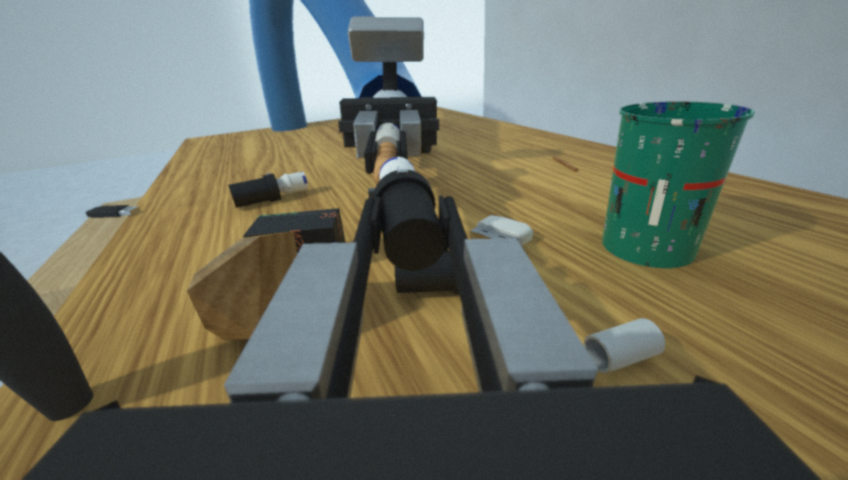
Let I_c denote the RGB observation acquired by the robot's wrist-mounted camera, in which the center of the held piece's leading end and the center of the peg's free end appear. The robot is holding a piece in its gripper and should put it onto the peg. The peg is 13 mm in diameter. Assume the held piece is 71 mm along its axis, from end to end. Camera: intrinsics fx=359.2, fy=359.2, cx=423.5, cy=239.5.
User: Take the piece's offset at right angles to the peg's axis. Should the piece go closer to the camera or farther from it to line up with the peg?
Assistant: Farther
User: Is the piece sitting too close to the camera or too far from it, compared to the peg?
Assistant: Too close
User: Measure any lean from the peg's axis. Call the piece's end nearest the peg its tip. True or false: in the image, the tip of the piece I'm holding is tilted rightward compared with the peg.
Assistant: False
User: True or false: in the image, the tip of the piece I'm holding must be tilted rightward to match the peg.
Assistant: True
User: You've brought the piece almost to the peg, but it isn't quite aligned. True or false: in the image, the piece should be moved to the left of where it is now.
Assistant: True
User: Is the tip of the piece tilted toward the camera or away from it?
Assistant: toward
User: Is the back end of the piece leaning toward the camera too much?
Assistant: No
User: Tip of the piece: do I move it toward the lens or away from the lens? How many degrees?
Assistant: Away from the lens, 3°
